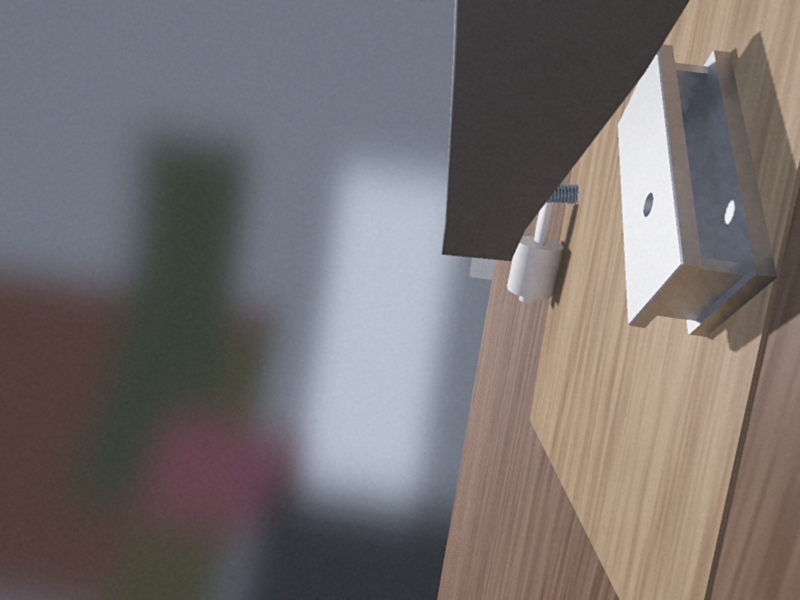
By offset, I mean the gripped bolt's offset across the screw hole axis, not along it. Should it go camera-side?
No.
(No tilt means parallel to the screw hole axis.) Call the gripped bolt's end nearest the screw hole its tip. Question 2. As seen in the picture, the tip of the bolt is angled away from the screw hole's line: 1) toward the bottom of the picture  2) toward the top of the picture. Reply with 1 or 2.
2
